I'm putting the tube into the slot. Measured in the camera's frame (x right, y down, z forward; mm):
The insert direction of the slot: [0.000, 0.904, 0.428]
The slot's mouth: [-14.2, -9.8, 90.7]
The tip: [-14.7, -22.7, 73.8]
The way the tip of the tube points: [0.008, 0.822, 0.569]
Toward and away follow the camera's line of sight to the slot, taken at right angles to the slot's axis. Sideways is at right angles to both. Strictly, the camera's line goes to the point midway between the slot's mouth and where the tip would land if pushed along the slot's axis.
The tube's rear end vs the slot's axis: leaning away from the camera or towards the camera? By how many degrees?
towards, 9 deg
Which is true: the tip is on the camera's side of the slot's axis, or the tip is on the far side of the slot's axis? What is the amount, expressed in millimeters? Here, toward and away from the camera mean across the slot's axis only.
camera's side, 9.5 mm
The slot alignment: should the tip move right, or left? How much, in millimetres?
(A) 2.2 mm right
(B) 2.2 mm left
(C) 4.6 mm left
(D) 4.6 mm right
A
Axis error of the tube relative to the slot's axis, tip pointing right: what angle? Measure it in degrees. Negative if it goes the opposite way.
+2
